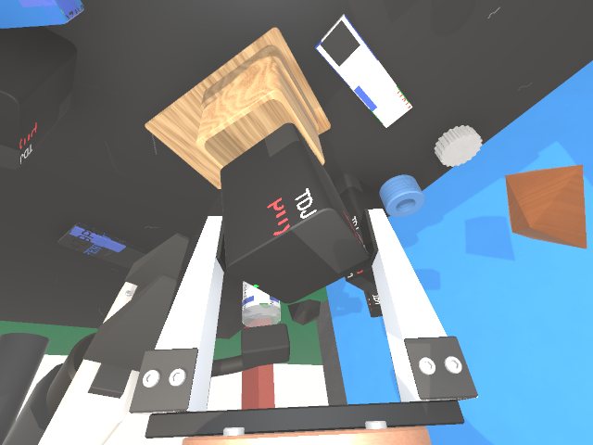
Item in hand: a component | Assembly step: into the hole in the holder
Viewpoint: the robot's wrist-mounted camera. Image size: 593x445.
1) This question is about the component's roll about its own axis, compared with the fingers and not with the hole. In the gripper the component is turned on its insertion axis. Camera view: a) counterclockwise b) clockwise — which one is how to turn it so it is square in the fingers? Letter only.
b

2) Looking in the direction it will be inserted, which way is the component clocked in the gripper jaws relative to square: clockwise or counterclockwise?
Counterclockwise

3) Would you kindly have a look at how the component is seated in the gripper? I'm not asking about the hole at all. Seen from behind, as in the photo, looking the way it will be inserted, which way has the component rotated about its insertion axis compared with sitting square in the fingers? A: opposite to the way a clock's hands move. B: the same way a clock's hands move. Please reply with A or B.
A

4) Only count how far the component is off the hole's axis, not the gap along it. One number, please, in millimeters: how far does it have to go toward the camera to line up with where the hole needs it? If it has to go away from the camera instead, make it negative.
+5.9 mm

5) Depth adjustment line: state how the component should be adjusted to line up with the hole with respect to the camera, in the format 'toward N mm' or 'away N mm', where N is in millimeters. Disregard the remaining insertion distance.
toward 5.9 mm

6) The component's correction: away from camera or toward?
Toward the camera.

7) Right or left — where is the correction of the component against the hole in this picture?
Left

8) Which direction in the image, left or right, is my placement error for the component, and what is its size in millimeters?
Right, 7.1 mm

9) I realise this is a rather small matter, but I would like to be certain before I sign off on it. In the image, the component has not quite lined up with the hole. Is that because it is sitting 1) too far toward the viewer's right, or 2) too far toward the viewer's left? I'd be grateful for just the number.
1

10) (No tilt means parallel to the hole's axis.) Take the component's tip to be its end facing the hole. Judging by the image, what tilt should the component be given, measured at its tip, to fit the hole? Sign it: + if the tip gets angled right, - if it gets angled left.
7°

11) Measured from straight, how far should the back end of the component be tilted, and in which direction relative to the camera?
4°, away from the camera

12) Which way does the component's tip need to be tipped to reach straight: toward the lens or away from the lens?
Toward the lens, by 4°.

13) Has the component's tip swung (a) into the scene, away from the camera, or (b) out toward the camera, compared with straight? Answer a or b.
a
